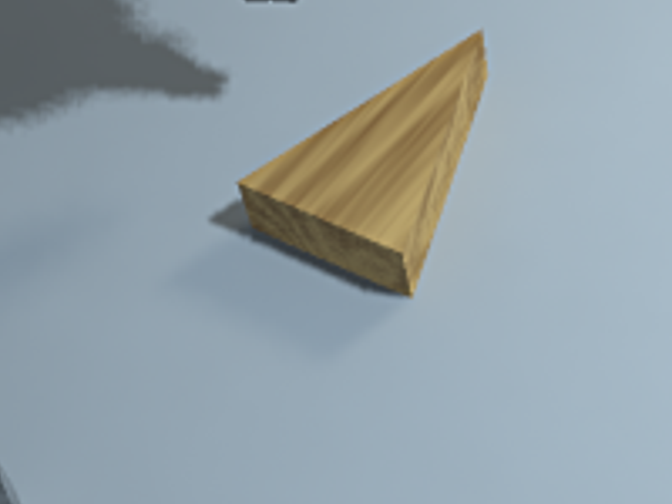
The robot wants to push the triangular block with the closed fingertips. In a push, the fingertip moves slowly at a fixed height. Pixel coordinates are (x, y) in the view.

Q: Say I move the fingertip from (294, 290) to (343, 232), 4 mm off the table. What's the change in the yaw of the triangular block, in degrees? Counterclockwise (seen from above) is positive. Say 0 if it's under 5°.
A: 0
